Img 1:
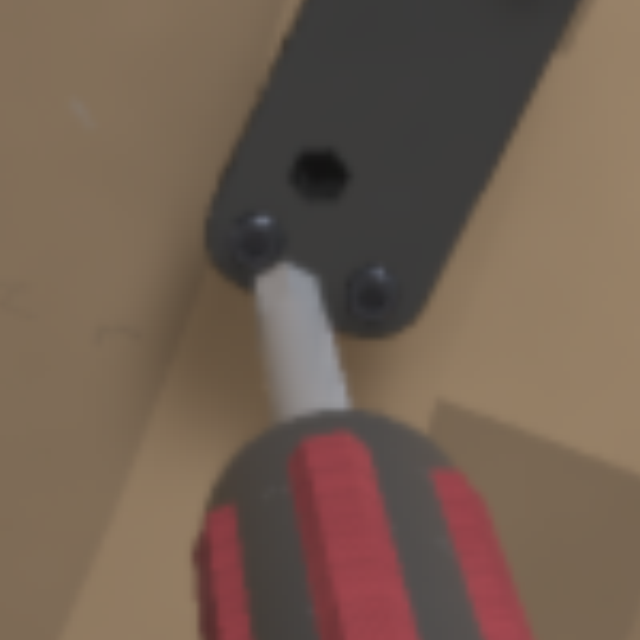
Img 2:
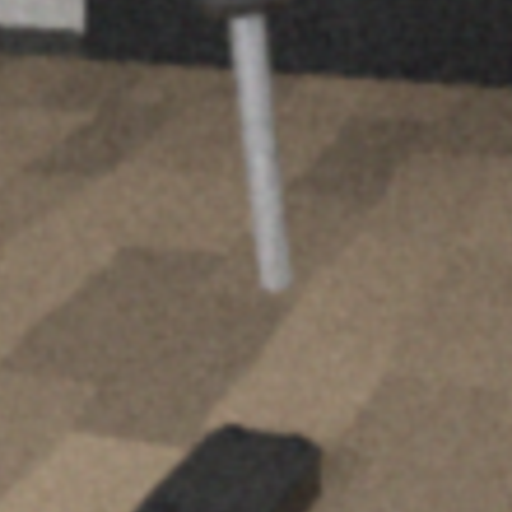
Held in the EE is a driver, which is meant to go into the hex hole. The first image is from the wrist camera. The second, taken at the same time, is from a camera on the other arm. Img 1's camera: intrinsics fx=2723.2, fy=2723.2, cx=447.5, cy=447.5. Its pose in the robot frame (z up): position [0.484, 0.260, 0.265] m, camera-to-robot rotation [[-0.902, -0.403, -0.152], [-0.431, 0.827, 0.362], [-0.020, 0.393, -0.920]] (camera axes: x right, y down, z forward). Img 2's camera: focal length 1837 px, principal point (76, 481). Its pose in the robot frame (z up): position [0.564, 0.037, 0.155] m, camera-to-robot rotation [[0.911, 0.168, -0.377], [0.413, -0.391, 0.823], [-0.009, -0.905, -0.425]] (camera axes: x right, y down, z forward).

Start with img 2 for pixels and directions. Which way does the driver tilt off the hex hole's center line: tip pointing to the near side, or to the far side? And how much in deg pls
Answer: Far side, 2.7 deg
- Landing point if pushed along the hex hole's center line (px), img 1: (312, 172)
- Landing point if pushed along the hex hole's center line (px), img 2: (269, 461)
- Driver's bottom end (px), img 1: (285, 294)
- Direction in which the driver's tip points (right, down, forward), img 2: [0.15, 0.88, 0.45]
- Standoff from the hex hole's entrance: 3.5 cm
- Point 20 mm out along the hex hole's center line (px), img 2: (269, 362)
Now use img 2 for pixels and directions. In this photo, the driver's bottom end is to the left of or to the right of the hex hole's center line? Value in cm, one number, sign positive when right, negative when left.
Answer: 0.1
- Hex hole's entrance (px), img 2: (265, 461)
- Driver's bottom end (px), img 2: (276, 286)
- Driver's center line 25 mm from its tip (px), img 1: (306, 394)
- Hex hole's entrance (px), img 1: (319, 176)
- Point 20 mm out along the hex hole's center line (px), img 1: (305, 242)
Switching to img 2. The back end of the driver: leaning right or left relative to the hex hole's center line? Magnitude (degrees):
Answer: Left, 7.9 deg
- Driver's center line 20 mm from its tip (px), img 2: (264, 180)
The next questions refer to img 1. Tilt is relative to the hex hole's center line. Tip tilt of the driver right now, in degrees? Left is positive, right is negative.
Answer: +7.7°
